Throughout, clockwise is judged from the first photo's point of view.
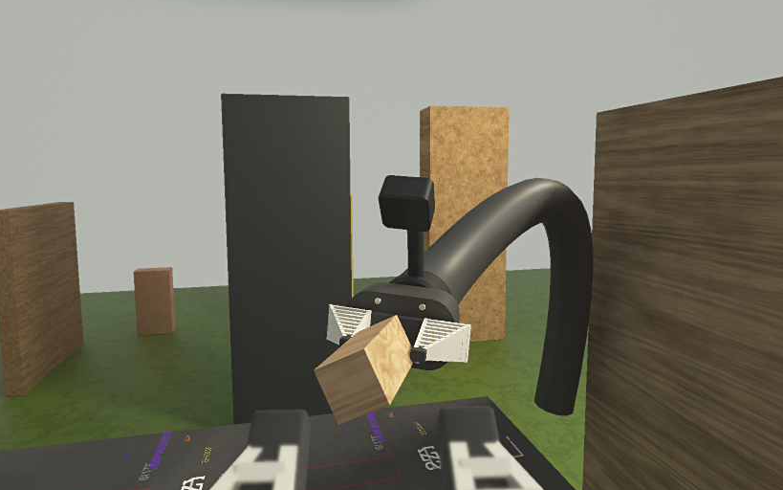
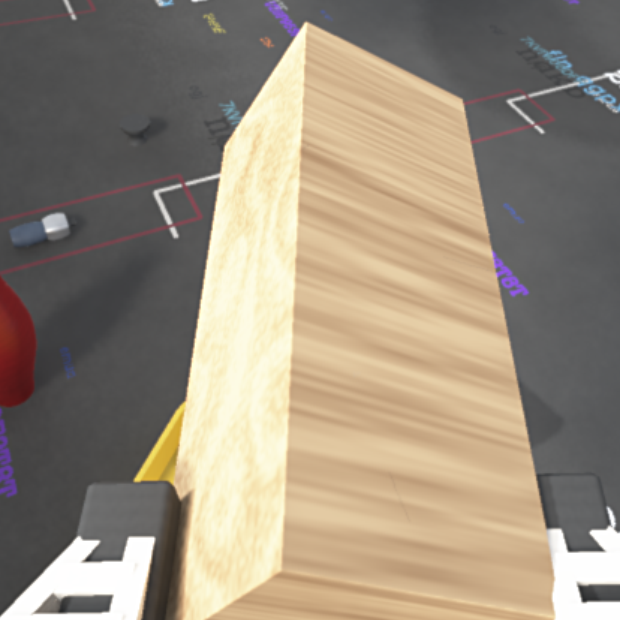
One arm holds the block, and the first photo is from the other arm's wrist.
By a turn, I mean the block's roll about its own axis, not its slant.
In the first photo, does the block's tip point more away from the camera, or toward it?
Toward
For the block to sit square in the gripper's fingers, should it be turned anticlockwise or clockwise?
Clockwise
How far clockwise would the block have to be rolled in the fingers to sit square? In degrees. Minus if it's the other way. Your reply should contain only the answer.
+31
